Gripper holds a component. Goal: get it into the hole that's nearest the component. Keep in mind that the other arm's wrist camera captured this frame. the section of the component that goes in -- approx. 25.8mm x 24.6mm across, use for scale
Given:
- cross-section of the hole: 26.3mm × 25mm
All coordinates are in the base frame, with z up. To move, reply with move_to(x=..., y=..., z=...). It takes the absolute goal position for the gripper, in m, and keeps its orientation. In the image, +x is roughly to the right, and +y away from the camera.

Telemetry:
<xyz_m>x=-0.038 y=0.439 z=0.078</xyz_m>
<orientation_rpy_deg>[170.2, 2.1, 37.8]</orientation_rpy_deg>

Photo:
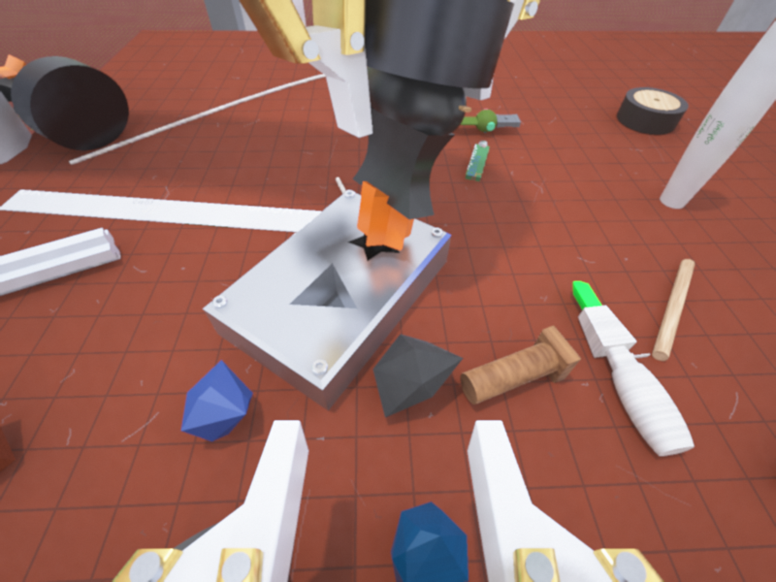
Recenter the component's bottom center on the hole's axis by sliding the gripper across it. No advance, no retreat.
move_to(x=-0.042, y=0.441, z=0.078)
